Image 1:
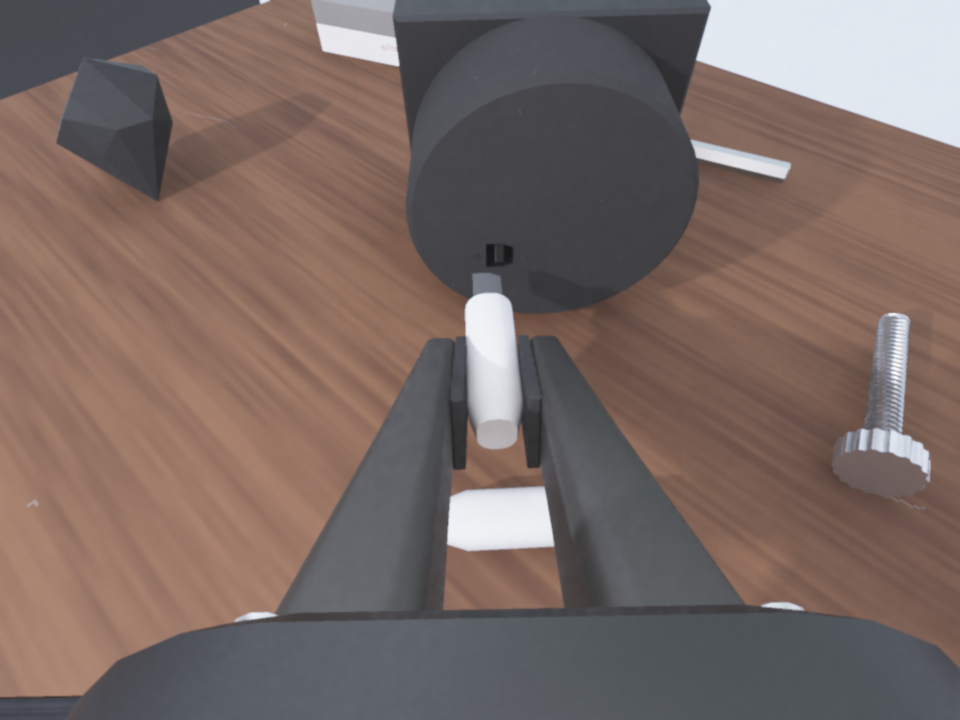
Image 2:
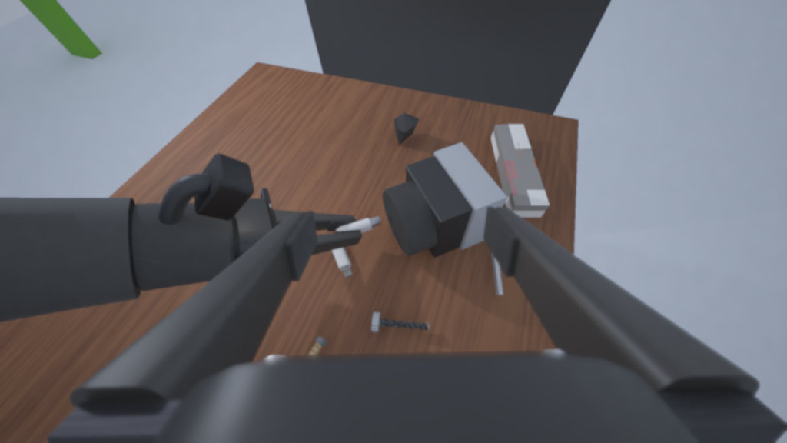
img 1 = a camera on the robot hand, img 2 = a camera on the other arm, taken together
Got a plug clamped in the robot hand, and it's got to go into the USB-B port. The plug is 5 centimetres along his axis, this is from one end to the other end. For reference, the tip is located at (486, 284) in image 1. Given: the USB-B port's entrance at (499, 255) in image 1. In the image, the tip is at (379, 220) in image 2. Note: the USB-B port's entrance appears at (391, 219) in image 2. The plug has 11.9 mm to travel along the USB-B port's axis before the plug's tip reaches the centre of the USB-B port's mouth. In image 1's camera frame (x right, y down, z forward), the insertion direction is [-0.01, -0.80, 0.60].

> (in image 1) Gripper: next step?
Swing the plug's back end 8° away from the camera, pivoting on its tip. Move the plug 4 mm right and 1 mm away from the camera. Then push it straight in.
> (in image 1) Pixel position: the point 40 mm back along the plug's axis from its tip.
(494, 398)
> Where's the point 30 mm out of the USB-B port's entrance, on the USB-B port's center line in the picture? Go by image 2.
(366, 229)
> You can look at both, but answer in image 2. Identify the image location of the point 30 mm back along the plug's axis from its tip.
(354, 228)
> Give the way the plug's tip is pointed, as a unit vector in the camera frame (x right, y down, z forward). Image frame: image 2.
[0.90, -0.29, 0.32]
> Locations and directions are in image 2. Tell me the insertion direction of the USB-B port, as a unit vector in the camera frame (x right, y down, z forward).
[0.92, -0.35, 0.18]
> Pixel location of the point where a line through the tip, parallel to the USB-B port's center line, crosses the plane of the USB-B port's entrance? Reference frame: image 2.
(389, 217)
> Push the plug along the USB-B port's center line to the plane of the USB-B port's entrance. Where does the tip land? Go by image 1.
(485, 254)
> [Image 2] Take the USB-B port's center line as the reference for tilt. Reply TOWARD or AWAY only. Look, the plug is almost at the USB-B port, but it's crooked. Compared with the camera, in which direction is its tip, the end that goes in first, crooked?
AWAY
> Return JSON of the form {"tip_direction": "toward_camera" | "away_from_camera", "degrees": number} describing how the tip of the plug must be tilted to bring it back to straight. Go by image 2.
{"tip_direction": "toward_camera", "degrees": 8}
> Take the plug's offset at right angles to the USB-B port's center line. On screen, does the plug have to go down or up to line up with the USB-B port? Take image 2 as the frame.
Down
